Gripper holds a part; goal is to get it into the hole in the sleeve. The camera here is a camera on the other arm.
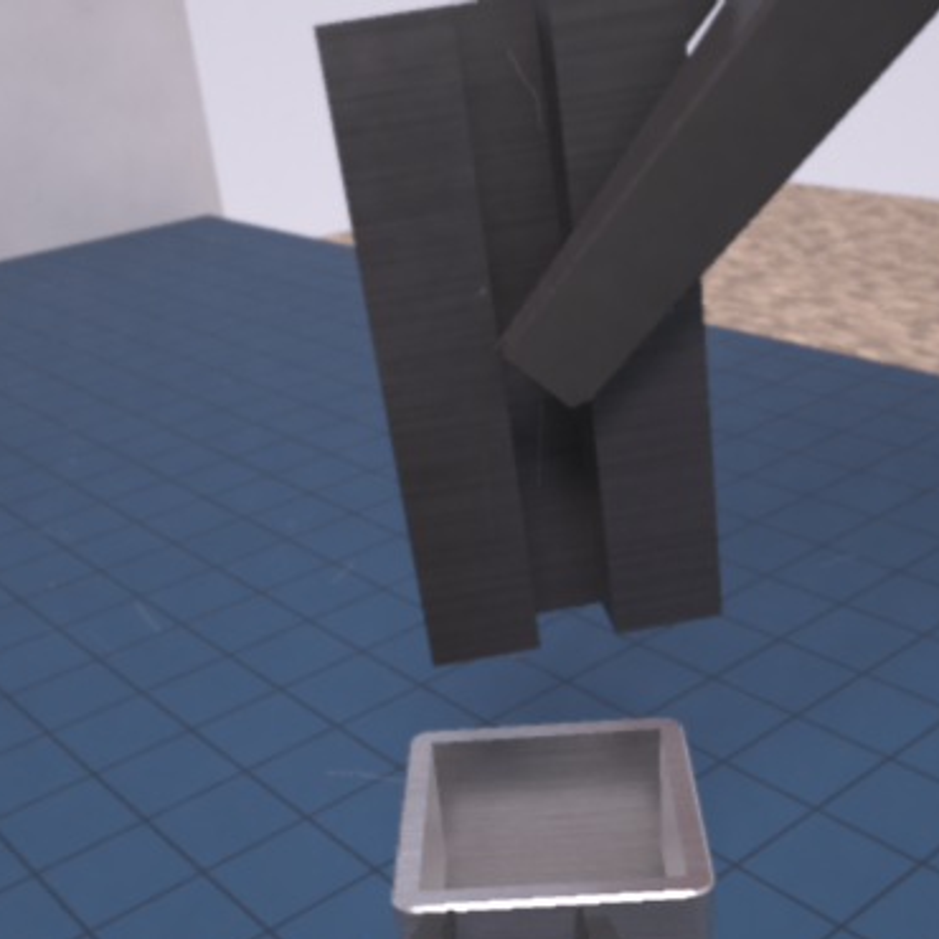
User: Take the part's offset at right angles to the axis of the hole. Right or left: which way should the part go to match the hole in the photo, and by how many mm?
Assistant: Left, 2.5 mm
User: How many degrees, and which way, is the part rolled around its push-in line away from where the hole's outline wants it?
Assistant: 7° counterclockwise.
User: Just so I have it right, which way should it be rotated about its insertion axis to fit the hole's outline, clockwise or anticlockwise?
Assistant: Clockwise
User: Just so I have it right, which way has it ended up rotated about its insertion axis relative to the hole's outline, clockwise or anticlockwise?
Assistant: Anticlockwise
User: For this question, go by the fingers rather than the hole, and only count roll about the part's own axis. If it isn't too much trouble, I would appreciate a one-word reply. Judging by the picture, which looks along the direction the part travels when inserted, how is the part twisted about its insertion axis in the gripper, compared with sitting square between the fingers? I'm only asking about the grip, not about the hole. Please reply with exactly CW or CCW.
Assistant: CW
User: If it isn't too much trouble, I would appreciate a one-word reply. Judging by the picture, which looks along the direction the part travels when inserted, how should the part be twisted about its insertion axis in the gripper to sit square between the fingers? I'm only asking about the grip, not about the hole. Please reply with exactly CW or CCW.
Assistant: CCW
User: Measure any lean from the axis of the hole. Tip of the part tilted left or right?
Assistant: Right
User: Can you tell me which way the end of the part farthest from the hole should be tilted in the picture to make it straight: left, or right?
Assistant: Right
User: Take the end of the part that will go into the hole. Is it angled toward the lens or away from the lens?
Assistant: Toward the lens
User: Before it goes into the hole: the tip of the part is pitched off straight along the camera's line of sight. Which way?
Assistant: Toward the lens
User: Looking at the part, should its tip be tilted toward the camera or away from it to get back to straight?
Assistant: away
